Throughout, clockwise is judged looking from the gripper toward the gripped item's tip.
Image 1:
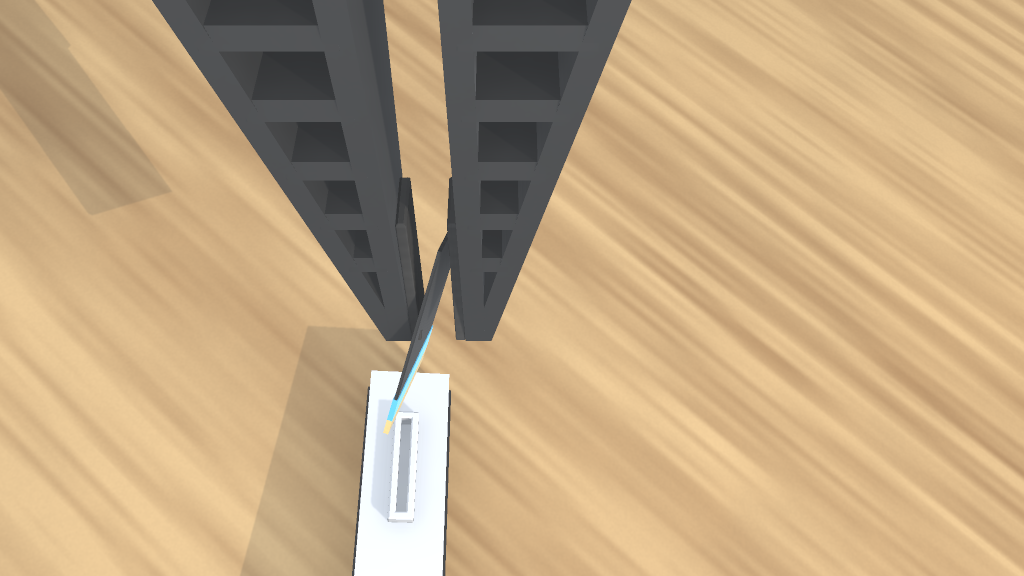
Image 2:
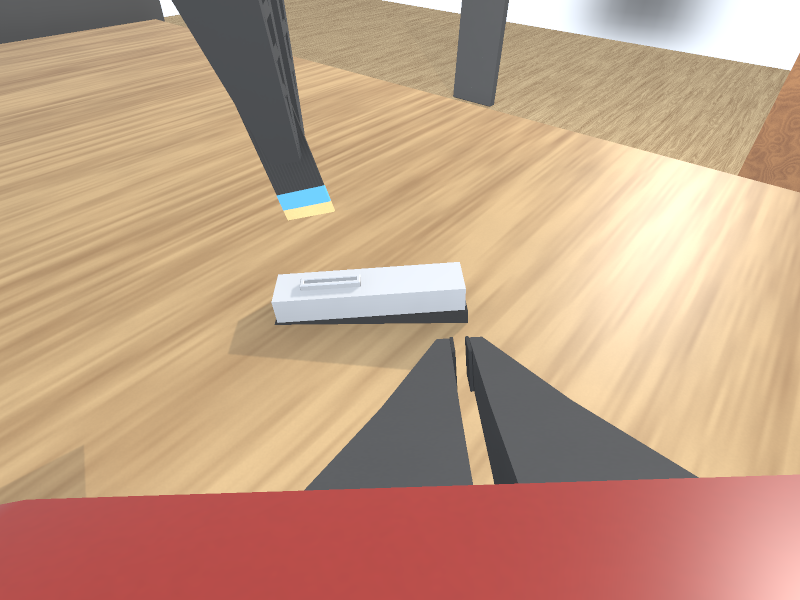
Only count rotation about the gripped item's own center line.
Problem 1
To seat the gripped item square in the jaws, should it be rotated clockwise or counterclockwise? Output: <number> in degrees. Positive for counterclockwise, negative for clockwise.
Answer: 15
